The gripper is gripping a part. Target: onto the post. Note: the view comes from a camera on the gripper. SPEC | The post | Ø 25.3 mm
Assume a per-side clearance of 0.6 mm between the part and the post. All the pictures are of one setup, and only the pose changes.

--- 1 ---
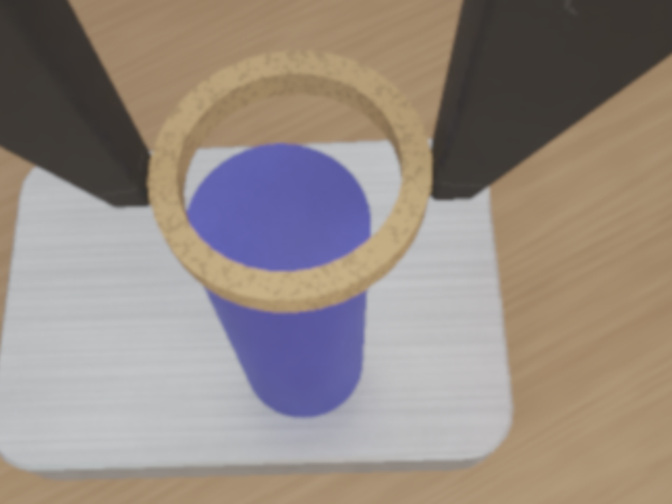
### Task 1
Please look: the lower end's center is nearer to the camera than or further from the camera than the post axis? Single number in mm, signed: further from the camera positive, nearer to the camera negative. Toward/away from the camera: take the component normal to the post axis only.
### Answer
-0.5

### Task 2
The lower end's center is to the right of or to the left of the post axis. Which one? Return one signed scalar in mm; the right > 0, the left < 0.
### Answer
2.6

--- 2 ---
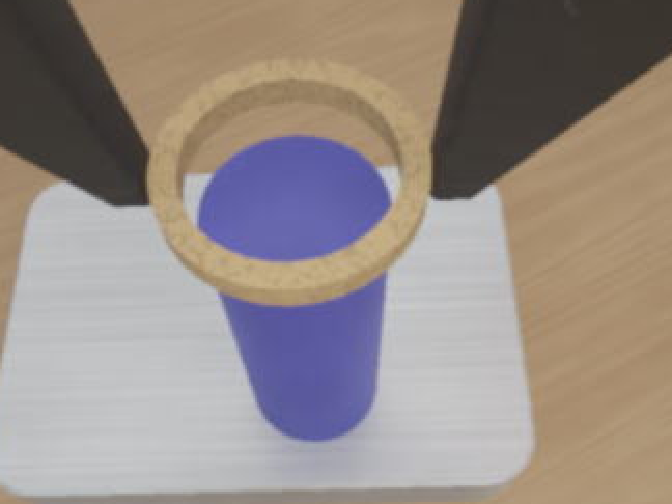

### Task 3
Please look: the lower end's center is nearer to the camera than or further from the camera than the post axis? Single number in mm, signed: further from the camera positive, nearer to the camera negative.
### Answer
0.0

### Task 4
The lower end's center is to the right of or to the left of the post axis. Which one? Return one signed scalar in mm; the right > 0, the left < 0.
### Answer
0.0

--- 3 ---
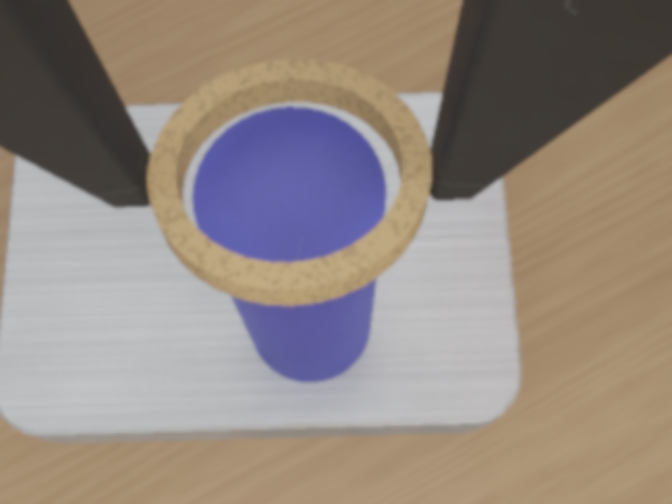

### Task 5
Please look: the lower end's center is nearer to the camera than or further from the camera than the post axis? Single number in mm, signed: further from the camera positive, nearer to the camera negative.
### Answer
-2.0

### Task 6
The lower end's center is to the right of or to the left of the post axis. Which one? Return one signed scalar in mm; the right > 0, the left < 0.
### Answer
0.4
